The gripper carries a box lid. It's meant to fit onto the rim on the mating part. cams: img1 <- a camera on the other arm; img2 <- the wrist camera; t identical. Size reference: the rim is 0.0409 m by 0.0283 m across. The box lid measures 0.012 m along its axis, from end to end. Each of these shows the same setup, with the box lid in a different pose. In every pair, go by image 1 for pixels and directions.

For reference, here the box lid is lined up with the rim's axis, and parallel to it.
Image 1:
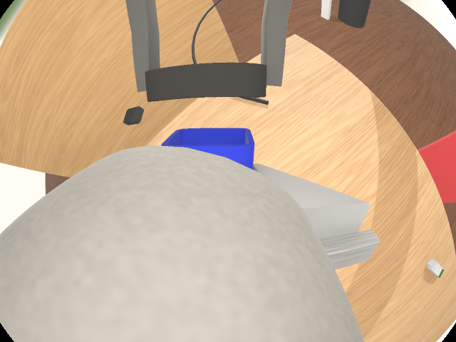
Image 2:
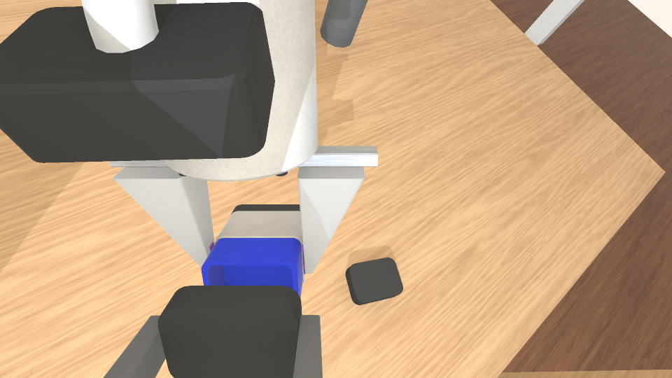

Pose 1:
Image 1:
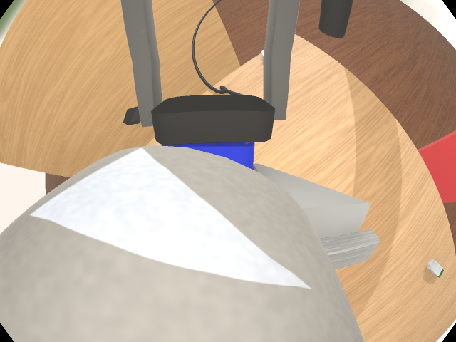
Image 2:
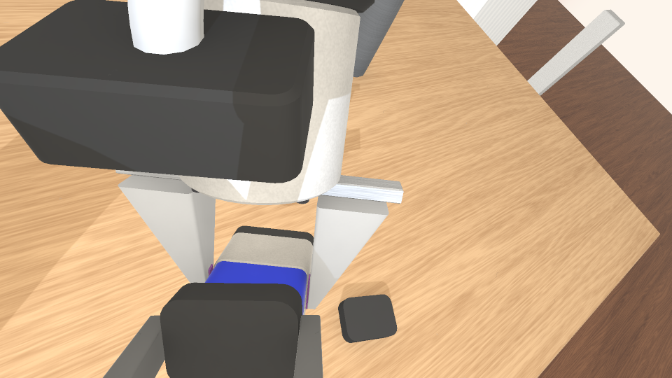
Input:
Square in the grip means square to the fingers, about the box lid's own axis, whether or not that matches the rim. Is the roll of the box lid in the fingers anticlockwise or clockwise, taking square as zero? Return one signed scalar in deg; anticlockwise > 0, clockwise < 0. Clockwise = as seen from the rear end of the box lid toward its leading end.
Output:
0

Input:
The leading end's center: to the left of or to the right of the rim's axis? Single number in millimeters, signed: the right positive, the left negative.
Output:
2.0

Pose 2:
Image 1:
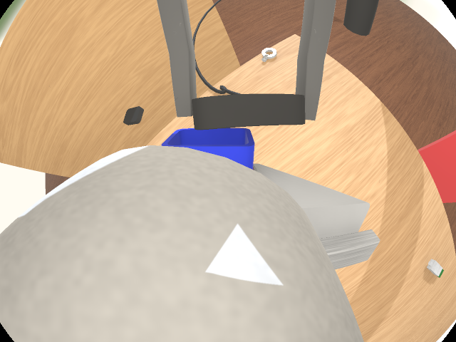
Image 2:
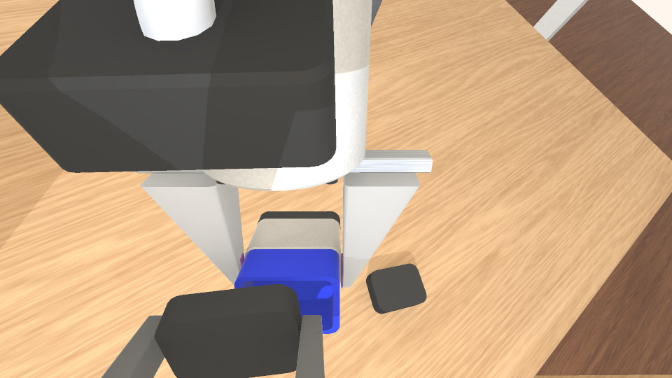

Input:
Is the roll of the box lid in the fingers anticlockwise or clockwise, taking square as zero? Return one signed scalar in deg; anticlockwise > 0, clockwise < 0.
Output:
5

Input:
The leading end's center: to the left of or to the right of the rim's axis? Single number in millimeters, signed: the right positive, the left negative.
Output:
18.3

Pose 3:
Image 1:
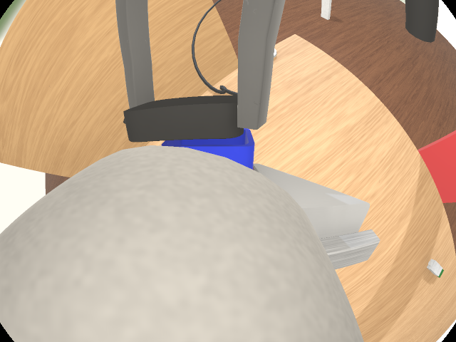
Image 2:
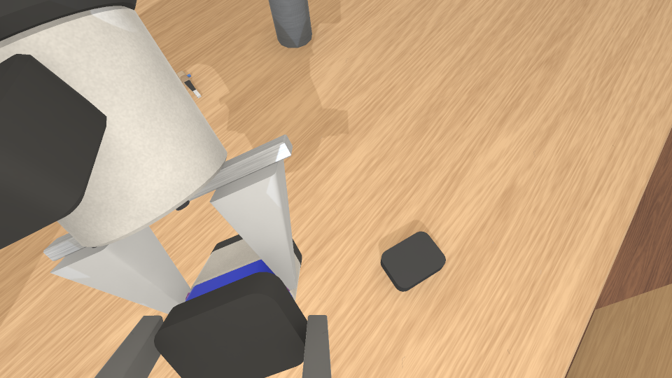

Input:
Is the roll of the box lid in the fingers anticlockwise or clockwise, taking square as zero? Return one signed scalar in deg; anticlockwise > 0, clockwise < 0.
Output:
25

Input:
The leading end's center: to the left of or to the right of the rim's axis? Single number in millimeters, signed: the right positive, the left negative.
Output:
-9.5

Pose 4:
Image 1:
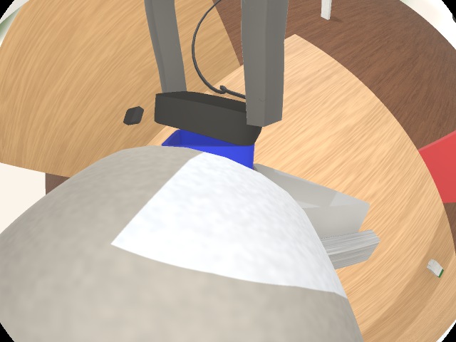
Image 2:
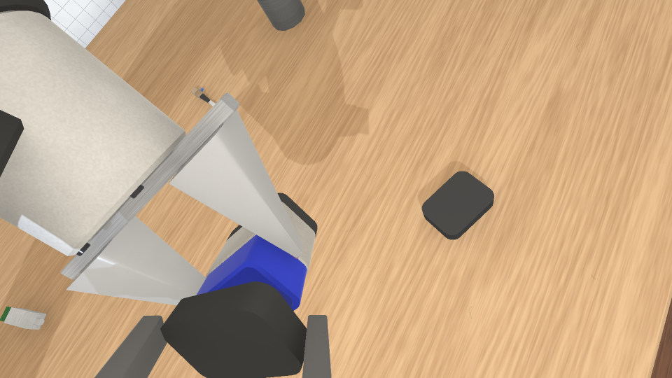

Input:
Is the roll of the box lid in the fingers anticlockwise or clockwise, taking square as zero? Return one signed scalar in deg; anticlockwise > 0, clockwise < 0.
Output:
28

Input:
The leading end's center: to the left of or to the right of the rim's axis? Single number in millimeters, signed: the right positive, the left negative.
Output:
0.4
